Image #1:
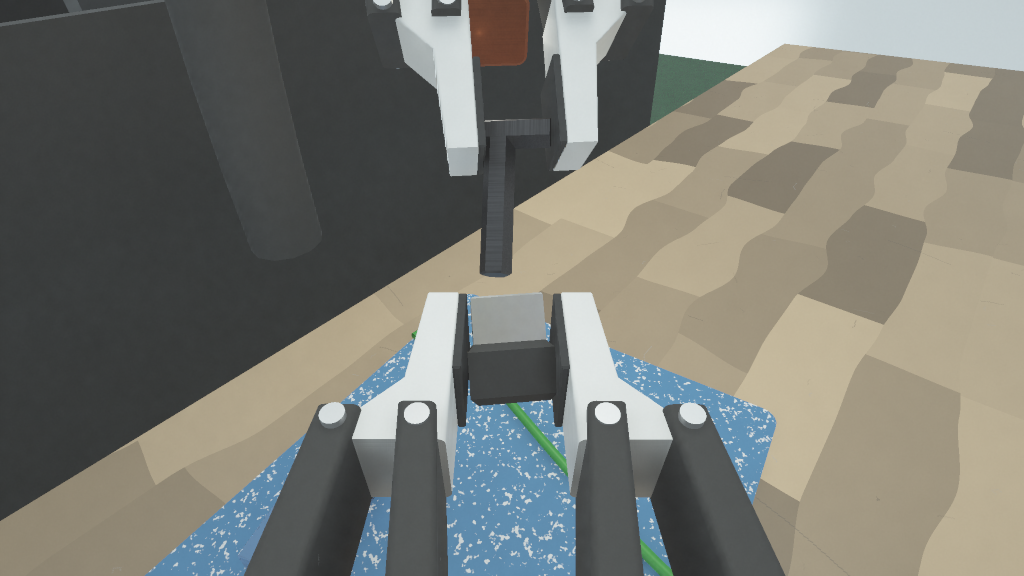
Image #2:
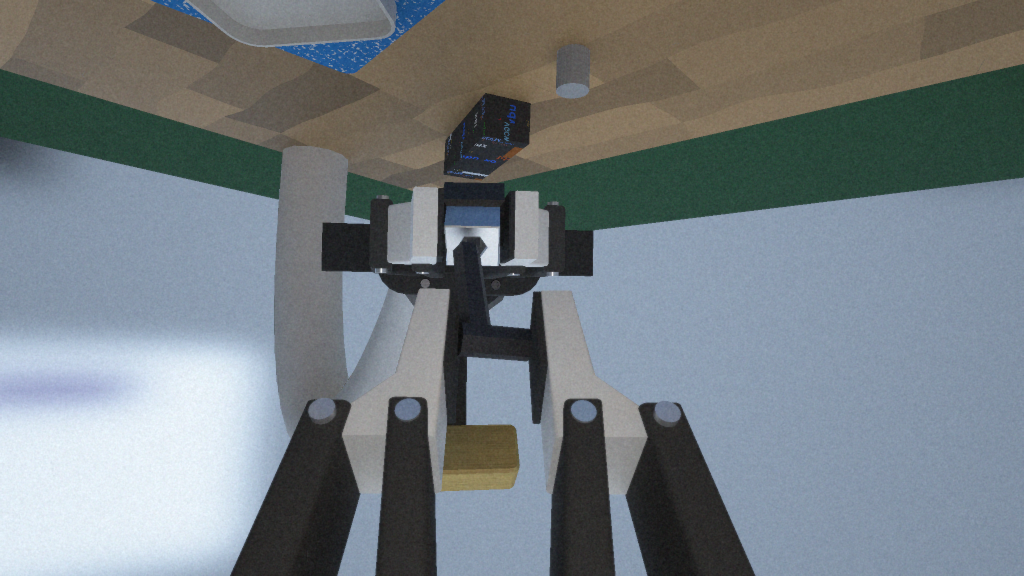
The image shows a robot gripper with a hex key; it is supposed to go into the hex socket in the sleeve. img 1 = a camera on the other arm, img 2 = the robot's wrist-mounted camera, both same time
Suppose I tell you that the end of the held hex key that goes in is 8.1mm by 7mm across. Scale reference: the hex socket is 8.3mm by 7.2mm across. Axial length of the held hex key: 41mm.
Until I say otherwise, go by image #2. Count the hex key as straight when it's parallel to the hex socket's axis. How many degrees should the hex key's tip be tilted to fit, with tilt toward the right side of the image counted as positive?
6.1°
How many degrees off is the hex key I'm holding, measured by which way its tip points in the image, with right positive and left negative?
-6.1°
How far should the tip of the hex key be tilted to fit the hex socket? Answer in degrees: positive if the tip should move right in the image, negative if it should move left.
+6.1°
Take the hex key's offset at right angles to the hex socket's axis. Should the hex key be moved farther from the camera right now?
Yes
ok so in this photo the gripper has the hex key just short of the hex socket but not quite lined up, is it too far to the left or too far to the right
too far to the left
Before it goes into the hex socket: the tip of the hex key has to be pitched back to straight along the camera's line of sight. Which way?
Toward the lens
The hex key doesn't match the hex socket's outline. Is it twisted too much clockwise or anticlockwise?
clockwise
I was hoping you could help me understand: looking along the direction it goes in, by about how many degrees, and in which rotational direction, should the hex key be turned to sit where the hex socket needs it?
12.1° counterclockwise
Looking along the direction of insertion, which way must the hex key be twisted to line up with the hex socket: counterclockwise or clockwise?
counterclockwise
